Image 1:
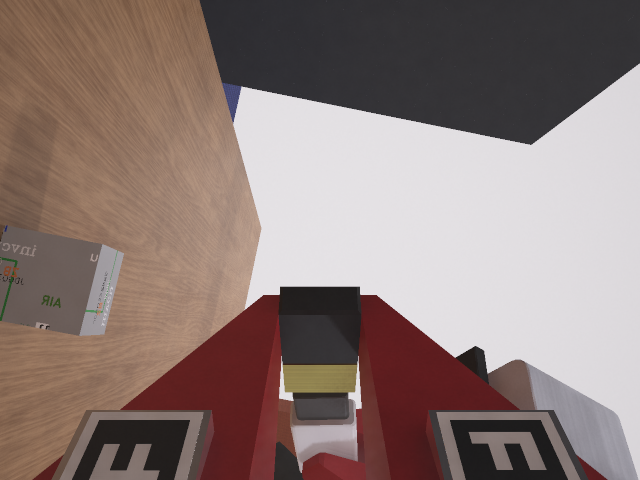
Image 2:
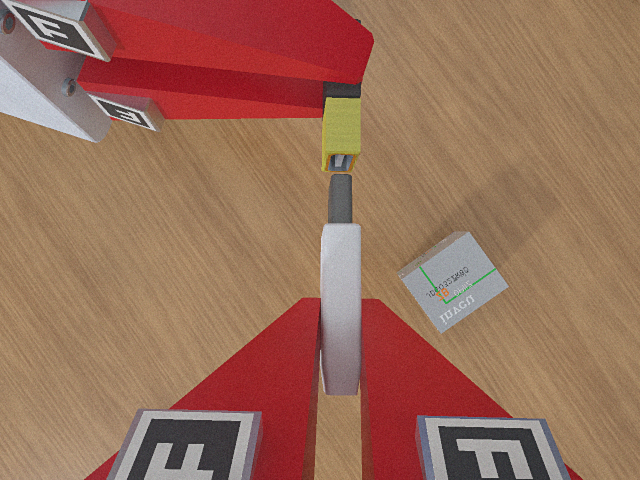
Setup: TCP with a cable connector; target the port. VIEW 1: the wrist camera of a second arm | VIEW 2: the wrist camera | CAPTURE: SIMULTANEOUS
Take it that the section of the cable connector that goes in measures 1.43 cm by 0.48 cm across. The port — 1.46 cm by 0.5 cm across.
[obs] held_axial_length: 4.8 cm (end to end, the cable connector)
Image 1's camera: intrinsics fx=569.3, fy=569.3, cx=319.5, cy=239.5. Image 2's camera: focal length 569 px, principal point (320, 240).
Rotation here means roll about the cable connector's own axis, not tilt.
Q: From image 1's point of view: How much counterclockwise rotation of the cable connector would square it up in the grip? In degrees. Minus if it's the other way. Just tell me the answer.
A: -4
